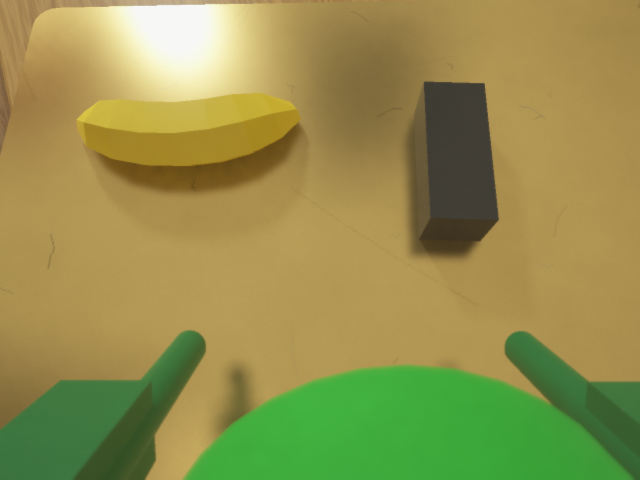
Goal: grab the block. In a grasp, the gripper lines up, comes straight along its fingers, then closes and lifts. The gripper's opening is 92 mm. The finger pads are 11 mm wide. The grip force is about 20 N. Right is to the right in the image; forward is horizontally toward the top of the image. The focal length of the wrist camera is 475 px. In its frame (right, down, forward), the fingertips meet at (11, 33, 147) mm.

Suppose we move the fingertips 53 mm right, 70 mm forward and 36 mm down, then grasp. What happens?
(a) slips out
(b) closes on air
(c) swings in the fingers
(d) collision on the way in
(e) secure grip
e

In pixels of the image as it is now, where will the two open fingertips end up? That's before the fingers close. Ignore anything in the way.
(361, 194) and (574, 194)

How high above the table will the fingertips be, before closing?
7 mm

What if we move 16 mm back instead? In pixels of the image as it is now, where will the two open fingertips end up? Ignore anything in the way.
(201, 402) and (511, 403)

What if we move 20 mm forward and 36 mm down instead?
(231, 309) and (464, 310)

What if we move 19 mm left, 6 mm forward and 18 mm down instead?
(164, 335) and (427, 336)

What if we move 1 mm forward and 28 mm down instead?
(223, 354) and (476, 354)

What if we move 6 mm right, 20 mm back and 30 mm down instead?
(237, 416) and (497, 417)
